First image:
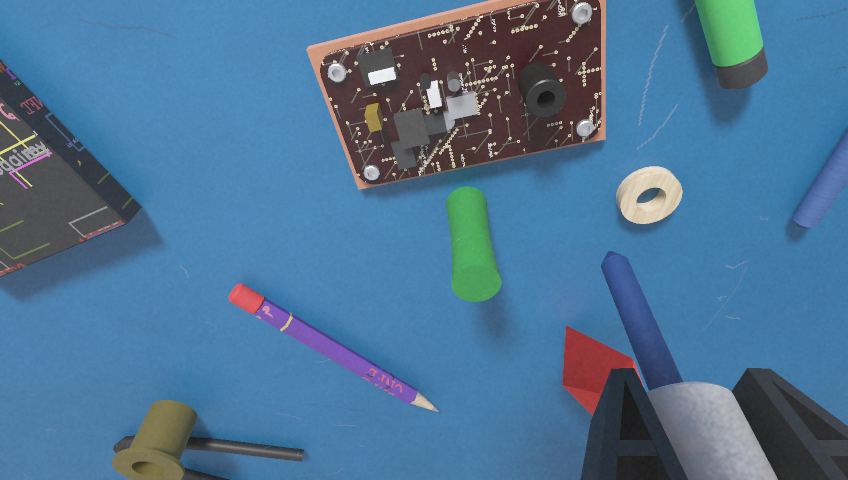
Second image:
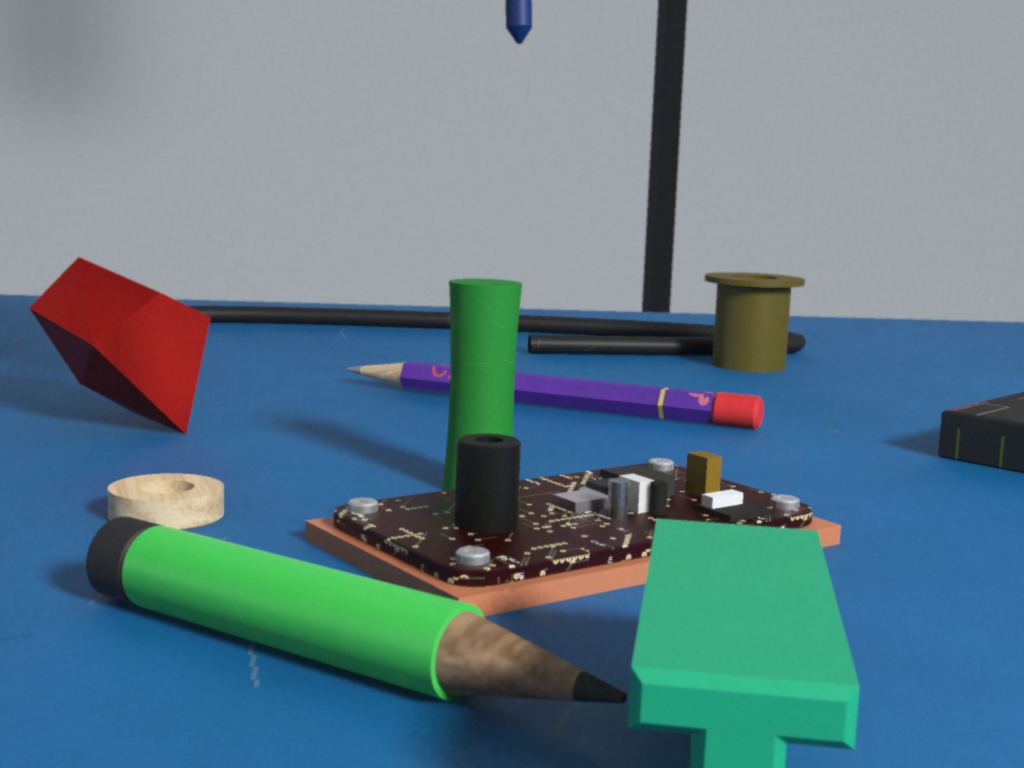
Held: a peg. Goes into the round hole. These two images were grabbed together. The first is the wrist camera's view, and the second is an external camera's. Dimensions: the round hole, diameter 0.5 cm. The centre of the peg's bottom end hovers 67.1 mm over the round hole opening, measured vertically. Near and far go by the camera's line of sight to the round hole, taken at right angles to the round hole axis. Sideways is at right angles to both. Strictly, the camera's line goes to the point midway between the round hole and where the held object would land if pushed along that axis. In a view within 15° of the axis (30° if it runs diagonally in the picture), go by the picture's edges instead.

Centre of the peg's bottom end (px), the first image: (609, 252)
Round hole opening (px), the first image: (546, 99)
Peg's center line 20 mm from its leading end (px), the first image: (653, 356)
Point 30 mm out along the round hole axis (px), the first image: (572, 149)
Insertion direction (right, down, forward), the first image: [0.00, -0.61, 0.79]
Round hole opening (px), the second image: (488, 439)
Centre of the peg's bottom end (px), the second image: (519, 43)
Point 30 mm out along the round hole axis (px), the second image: (494, 266)
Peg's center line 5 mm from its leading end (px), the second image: (518, 12)
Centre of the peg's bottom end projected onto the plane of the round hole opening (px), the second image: (504, 438)
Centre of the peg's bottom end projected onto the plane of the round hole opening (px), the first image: (535, 99)
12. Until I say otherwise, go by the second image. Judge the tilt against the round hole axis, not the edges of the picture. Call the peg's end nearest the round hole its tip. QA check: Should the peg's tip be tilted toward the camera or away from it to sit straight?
The tip should be tilted 5° away from the camera.
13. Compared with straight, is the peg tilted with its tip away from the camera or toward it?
It's tilted with its tip toward the camera.
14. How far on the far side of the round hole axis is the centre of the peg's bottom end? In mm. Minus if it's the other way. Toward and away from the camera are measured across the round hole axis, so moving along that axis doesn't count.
+1.2
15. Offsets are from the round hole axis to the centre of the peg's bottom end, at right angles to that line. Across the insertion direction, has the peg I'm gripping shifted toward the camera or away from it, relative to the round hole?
It has shifted away from the camera.
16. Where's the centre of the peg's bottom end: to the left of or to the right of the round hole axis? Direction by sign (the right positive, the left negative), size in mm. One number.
+2.8
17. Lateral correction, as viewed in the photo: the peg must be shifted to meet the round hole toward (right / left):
Left
